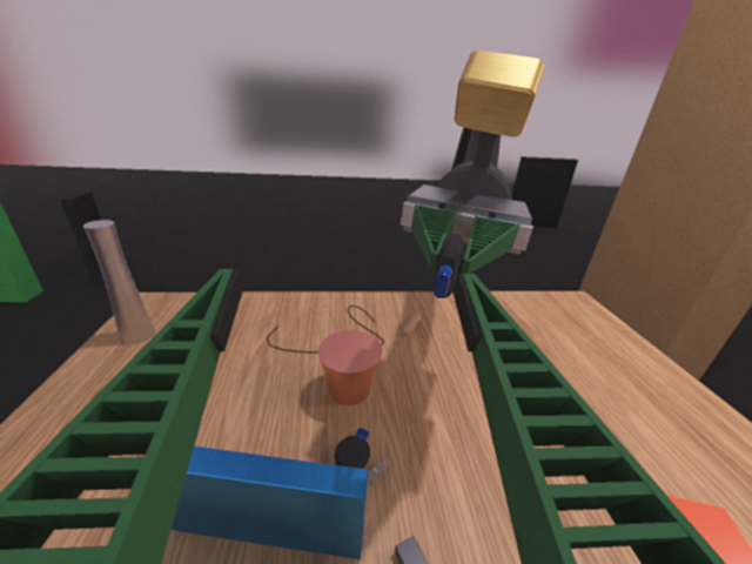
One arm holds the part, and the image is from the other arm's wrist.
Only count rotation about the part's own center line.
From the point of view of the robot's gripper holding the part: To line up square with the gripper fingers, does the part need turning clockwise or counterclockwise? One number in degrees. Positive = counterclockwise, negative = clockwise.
+1
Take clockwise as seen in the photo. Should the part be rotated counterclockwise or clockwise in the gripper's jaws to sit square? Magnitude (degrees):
clockwise, 1°
